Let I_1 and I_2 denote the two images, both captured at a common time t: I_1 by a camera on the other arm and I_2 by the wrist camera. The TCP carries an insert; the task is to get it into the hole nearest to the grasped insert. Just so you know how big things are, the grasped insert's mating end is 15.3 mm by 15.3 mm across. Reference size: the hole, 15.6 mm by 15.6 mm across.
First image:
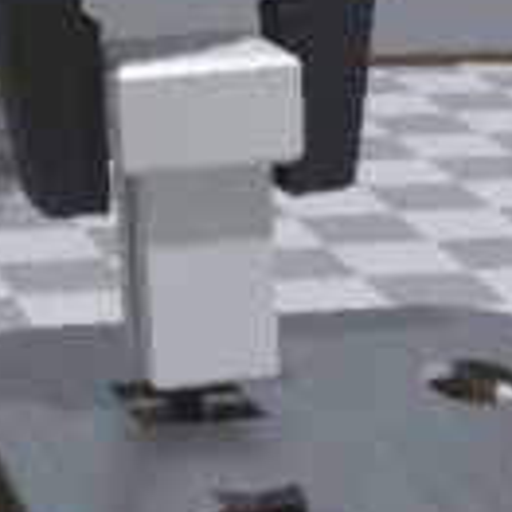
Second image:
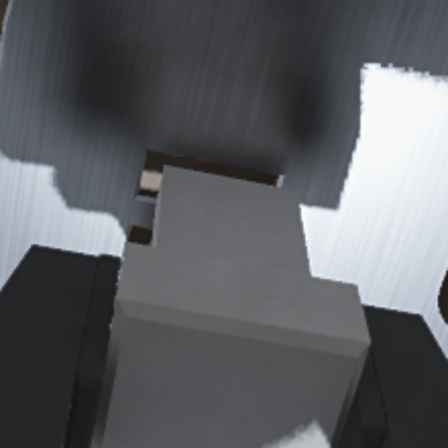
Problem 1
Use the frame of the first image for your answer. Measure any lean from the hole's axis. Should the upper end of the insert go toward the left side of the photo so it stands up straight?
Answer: No
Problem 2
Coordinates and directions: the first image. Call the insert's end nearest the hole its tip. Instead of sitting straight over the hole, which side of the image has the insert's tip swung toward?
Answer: Right
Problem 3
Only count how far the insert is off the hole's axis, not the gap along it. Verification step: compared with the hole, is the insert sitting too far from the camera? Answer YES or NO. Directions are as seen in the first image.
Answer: YES
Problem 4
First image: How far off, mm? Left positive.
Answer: -1.5 mm
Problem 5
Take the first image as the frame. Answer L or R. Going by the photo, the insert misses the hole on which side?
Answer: R
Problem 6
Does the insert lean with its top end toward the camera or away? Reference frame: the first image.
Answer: away
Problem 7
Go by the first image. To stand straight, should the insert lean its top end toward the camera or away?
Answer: toward
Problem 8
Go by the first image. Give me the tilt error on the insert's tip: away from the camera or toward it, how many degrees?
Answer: Toward the camera, 2°
